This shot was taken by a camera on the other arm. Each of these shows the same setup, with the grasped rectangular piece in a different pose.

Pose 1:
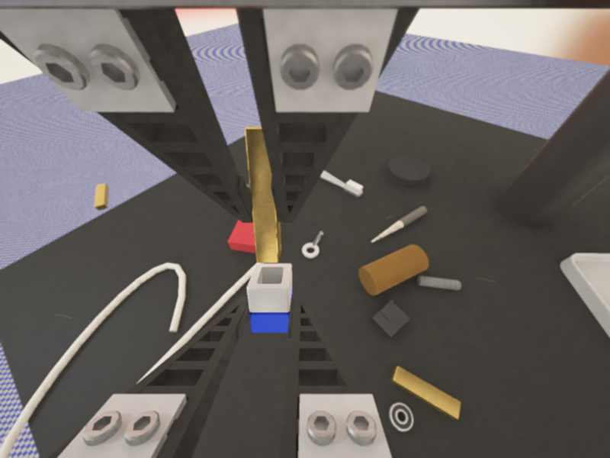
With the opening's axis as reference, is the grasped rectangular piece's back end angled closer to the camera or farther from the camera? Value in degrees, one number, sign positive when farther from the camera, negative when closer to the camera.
0
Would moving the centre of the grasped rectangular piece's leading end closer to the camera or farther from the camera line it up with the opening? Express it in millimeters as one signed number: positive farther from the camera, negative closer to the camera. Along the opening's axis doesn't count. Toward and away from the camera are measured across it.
0.0
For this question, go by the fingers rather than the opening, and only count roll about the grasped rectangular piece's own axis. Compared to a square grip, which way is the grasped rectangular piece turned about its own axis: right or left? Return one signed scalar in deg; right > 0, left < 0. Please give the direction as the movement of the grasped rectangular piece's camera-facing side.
0
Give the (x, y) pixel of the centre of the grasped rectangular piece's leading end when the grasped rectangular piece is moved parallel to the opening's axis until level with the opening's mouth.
[271, 274]

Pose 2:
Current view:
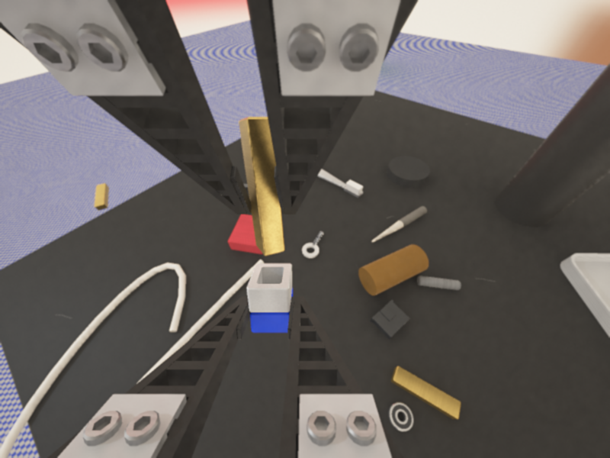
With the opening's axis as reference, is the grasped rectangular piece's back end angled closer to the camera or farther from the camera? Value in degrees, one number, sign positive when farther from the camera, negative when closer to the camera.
0
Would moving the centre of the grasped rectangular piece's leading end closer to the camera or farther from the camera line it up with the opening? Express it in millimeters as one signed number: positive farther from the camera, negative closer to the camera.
-1.6
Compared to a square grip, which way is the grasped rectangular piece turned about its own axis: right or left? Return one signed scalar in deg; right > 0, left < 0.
+28
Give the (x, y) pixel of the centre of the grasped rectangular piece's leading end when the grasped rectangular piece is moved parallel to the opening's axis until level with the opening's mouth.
[271, 272]

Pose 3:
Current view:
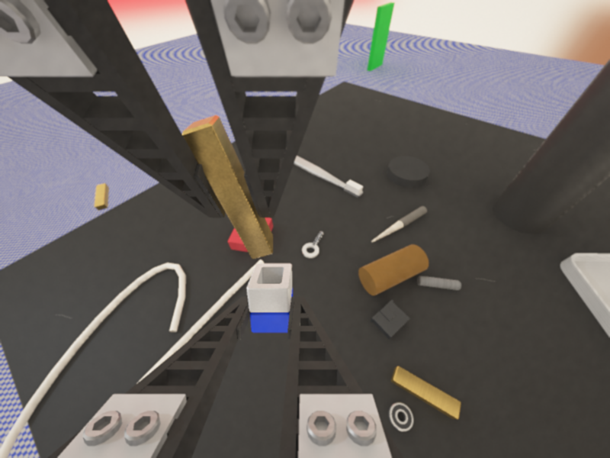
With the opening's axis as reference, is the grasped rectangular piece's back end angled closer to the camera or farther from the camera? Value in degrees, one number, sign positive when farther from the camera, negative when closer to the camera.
-13
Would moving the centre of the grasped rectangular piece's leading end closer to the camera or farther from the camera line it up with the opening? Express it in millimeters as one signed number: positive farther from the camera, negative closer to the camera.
-0.5
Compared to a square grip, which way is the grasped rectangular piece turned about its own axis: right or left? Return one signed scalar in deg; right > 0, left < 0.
+7
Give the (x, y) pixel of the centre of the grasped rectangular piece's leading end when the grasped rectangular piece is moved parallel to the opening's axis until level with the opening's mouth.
[265, 274]

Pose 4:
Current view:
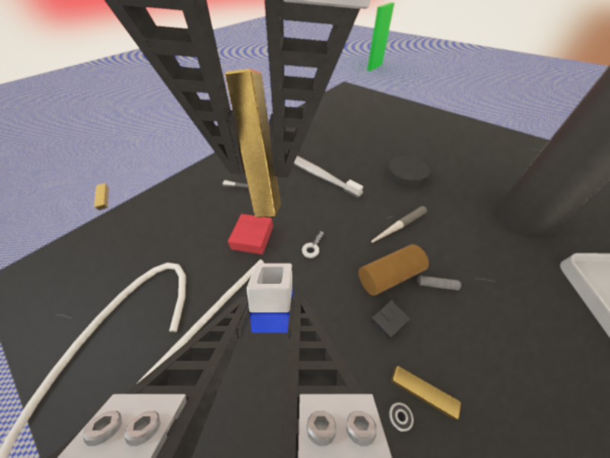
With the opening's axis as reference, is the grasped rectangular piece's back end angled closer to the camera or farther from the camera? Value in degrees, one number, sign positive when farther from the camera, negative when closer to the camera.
-7
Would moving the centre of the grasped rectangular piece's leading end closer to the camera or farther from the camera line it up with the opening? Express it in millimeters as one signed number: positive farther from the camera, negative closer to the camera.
-8.9
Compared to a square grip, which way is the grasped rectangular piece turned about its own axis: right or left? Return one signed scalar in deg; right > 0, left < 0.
-5
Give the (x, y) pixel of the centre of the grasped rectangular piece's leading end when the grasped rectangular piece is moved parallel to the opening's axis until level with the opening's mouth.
[272, 264]

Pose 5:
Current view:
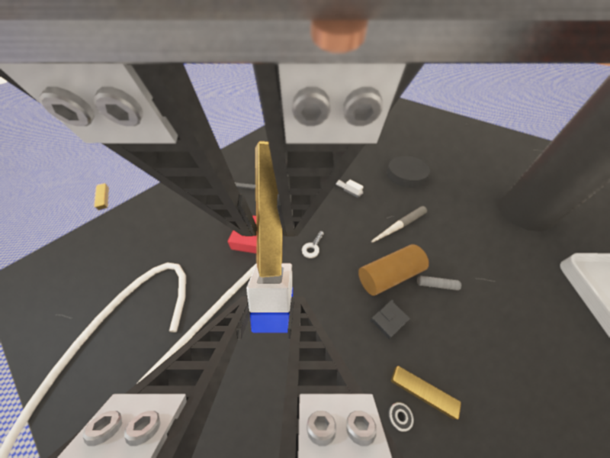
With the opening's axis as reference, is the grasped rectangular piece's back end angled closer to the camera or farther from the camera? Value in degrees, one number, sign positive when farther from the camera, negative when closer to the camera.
+10
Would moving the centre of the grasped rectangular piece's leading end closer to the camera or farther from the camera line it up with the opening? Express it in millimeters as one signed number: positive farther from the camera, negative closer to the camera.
+4.1
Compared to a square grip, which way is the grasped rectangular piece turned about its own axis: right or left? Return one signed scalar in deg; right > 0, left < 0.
+16
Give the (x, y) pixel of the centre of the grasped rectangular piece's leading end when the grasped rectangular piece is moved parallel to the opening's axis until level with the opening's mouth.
[269, 280]
